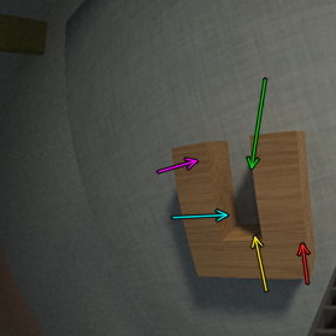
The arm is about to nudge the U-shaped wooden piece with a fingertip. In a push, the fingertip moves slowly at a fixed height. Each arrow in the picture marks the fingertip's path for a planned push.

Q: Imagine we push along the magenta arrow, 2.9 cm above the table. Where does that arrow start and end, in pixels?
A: From [158, 171] to [196, 161]

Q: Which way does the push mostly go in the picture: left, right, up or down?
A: right

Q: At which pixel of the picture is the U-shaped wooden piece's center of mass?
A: [246, 212]

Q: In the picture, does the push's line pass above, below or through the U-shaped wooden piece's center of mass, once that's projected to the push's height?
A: Above it

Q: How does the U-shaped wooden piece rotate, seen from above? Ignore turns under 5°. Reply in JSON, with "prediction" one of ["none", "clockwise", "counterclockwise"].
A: {"prediction": "clockwise"}
